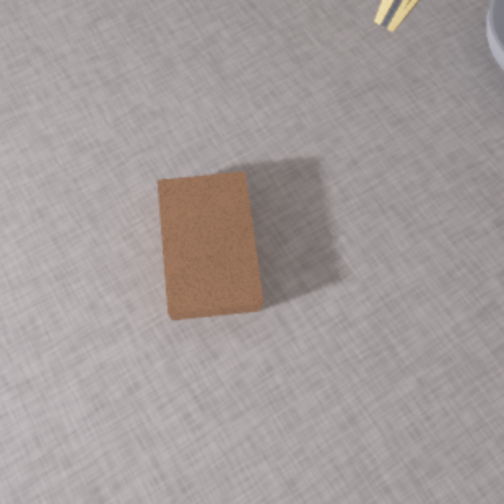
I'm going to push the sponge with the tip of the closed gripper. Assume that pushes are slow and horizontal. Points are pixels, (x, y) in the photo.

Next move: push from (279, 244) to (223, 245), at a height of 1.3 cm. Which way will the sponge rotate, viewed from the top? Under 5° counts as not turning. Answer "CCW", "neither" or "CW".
neither
